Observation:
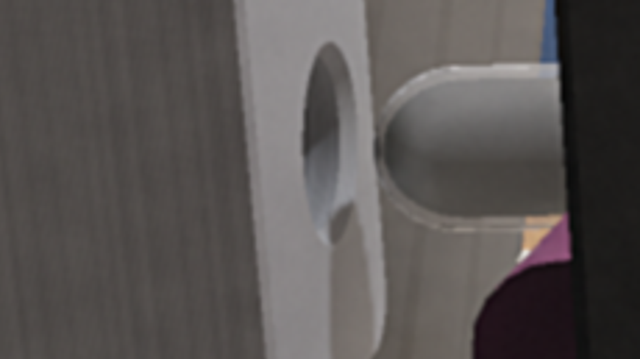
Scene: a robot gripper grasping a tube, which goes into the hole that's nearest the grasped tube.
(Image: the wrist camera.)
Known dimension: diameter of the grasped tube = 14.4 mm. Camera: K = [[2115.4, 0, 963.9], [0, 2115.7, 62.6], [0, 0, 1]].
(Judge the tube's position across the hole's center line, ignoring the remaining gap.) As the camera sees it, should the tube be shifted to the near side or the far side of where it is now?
the near side
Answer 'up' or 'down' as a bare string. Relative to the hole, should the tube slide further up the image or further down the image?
up
